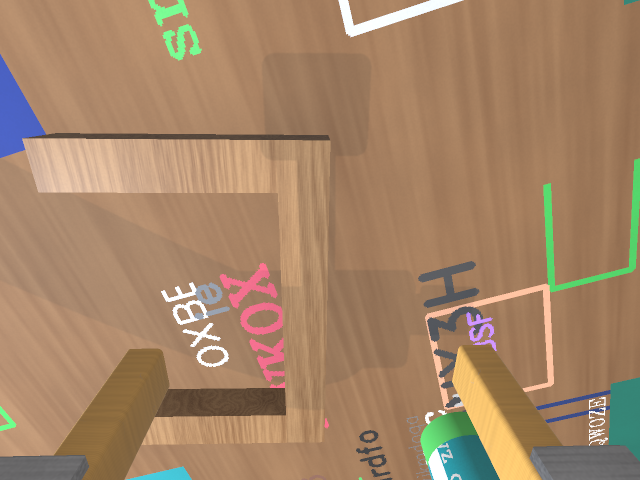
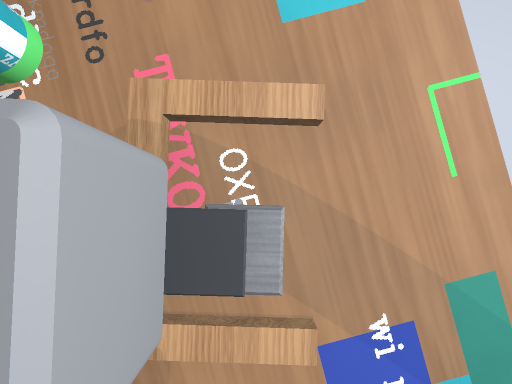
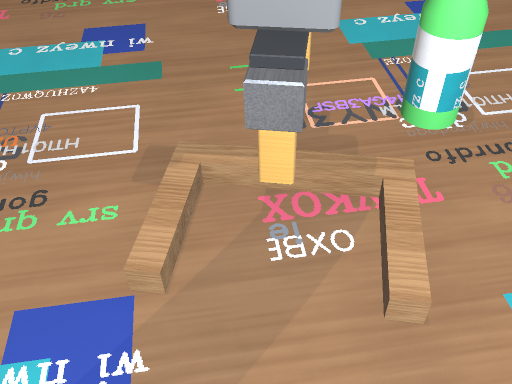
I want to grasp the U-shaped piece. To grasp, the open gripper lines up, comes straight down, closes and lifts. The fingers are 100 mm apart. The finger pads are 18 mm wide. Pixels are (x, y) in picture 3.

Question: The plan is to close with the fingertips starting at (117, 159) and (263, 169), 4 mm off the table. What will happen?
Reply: A finger hits the U-shaped piece on the way in.
